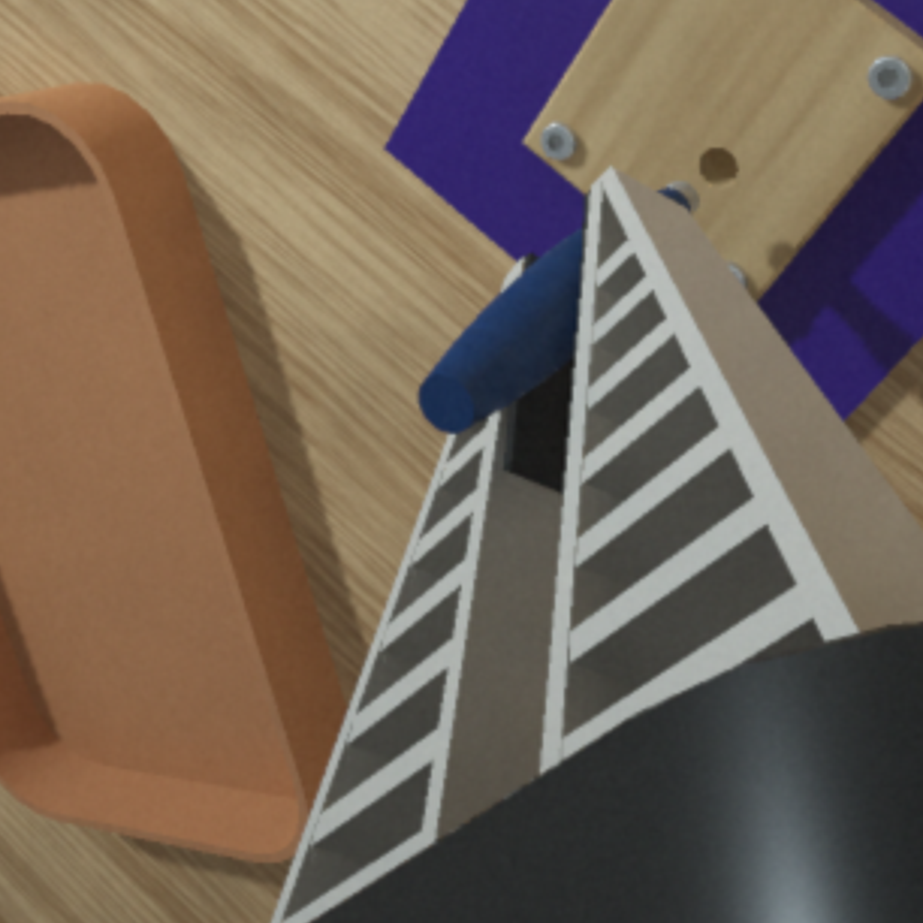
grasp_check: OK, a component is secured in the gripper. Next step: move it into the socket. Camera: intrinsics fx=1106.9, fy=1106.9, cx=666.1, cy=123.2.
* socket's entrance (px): (718, 167)
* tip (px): (682, 198)
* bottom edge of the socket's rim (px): (718, 186)
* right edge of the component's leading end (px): (699, 200)
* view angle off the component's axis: 27°
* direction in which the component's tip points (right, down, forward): [0.36, -0.24, 0.90]
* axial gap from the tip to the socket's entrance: 10.8 mm
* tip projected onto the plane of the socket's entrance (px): (707, 176)
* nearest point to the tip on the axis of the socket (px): (693, 189)
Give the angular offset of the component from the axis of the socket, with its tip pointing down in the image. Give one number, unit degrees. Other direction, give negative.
1
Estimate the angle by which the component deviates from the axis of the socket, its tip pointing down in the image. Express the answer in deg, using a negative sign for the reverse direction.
1
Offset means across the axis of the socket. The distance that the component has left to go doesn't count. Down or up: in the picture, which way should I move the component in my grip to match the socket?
up
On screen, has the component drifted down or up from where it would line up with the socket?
Down
